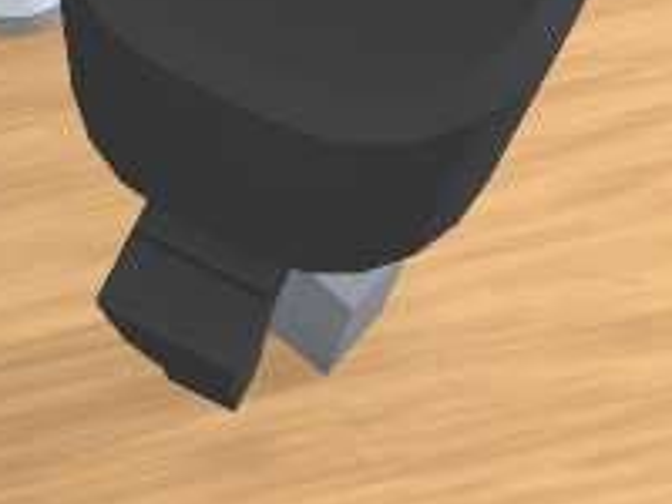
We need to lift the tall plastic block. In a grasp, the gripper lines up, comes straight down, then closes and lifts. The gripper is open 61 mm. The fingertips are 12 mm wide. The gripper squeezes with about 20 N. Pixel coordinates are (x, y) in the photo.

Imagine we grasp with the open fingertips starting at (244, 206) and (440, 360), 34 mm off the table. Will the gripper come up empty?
No.
